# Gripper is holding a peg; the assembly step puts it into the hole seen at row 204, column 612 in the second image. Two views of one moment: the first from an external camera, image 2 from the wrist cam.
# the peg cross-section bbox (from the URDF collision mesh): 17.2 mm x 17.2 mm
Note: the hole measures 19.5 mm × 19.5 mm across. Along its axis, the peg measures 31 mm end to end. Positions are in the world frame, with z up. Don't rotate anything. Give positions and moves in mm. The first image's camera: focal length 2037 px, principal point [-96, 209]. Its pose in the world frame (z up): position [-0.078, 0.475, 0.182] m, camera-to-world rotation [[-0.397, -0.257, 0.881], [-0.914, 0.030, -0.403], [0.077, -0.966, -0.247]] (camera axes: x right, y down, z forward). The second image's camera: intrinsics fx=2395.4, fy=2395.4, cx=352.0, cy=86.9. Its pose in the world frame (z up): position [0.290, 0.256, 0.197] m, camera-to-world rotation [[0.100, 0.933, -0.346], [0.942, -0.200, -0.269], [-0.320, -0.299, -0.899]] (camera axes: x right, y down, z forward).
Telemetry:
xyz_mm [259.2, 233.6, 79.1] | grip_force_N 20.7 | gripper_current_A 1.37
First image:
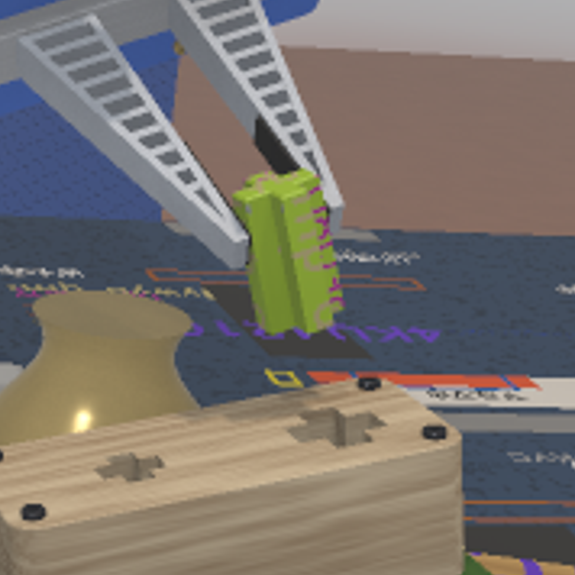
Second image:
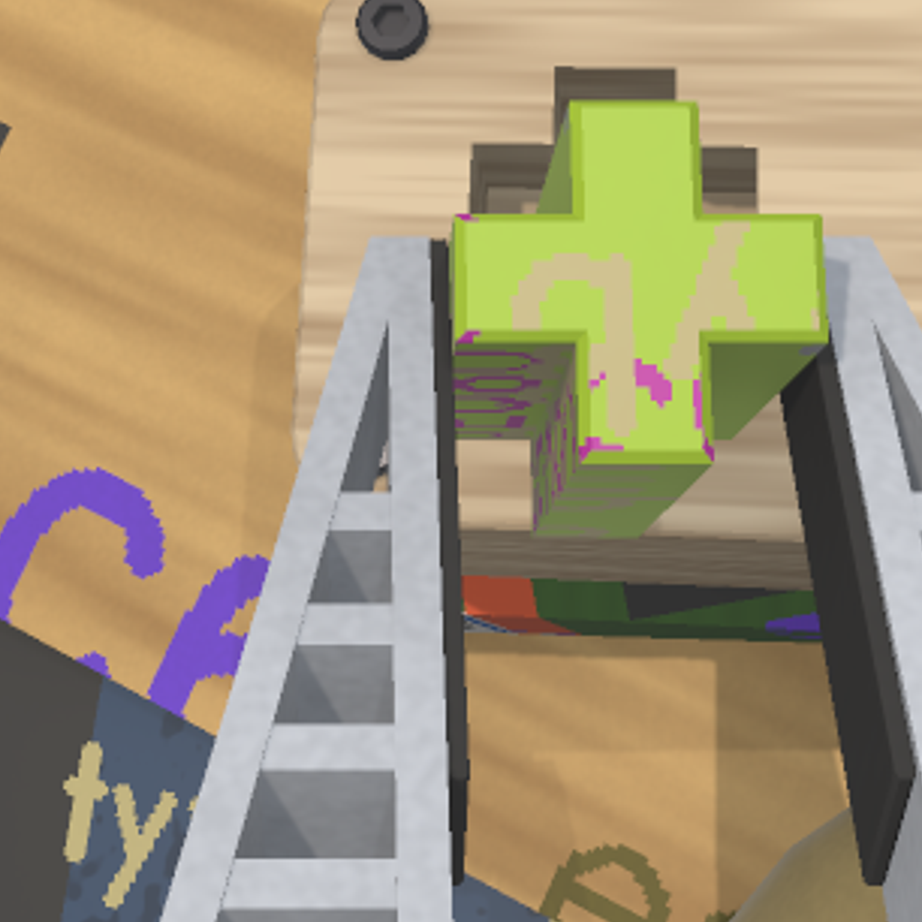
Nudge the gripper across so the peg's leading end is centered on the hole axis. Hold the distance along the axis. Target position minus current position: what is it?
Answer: [-15.7, 3.3, -0.1]
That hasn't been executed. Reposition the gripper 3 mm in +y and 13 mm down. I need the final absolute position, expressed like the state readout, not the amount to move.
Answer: [259.2, 236.6, 66.1]
